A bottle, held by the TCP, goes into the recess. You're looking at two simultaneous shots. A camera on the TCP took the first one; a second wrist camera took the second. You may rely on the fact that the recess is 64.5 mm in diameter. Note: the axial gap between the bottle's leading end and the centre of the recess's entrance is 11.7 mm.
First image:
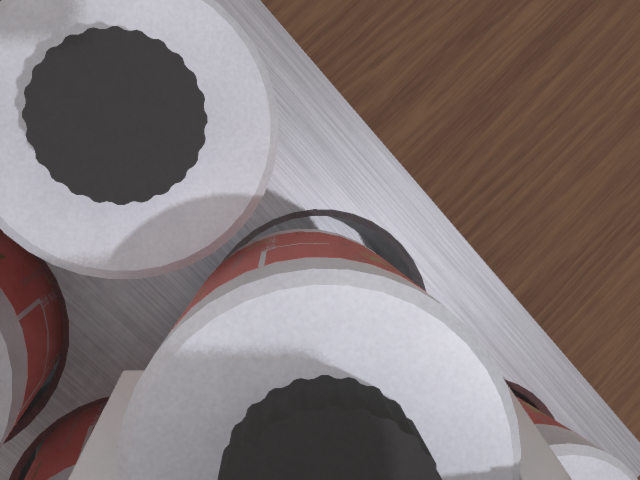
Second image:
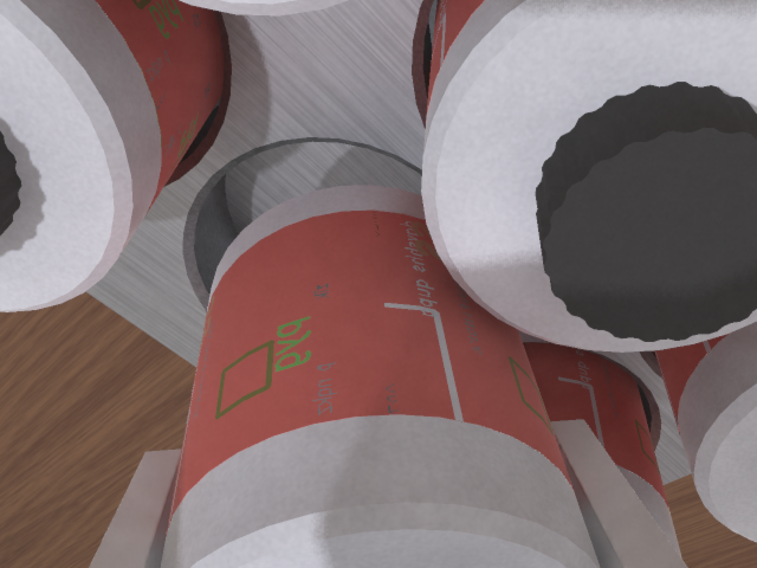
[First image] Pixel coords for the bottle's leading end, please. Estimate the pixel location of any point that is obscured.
[303, 341]
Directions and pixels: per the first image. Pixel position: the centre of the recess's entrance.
[320, 327]
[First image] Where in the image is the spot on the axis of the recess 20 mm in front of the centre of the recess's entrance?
[338, 344]
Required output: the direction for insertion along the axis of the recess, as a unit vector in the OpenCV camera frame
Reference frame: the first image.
[-0.23, -0.09, 0.97]
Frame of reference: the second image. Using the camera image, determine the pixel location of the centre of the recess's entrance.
[330, 273]
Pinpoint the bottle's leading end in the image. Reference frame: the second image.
[356, 305]
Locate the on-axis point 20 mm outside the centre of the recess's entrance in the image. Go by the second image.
[316, 332]
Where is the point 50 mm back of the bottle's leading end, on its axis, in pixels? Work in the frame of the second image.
[372, 504]
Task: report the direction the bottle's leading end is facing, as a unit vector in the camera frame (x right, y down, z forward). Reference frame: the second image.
[-0.07, -0.61, 0.79]
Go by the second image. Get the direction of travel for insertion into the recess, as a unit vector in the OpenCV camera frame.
[0.09, -0.62, 0.78]
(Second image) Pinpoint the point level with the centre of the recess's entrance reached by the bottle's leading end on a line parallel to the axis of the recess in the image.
[362, 272]
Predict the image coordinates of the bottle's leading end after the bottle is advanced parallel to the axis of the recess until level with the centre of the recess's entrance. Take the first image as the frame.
[295, 331]
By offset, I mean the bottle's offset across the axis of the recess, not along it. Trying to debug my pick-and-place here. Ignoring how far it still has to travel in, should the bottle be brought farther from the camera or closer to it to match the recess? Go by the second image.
Farther
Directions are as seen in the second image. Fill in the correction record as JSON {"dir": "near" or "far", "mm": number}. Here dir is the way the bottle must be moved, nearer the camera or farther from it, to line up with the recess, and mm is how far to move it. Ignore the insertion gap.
{"dir": "far", "mm": 2.3}
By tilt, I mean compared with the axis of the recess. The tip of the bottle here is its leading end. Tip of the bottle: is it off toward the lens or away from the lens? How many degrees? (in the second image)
Away from the lens, 3°
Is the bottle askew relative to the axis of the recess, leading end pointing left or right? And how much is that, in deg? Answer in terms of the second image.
Left, 9°
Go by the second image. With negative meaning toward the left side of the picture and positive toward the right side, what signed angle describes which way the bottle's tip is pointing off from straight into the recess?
-9°
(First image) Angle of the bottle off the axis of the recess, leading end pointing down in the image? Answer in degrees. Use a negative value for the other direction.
-1
